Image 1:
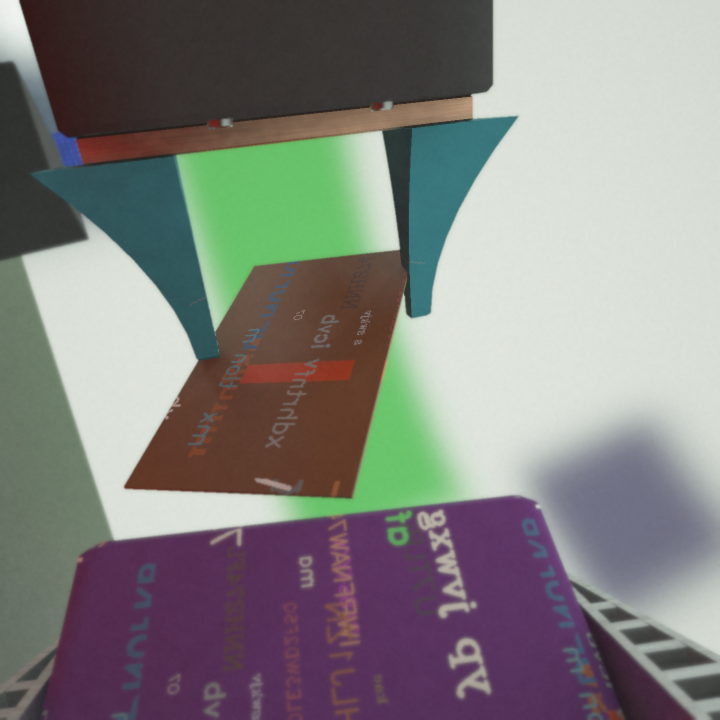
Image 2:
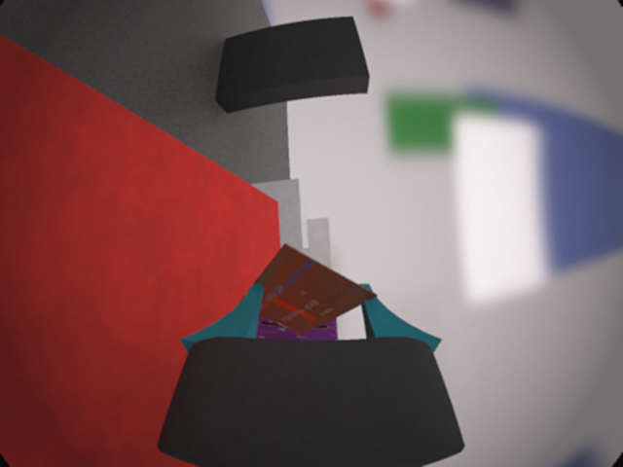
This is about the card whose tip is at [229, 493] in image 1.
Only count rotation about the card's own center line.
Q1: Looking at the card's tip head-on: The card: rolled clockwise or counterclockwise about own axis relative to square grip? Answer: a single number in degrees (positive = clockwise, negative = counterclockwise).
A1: -16
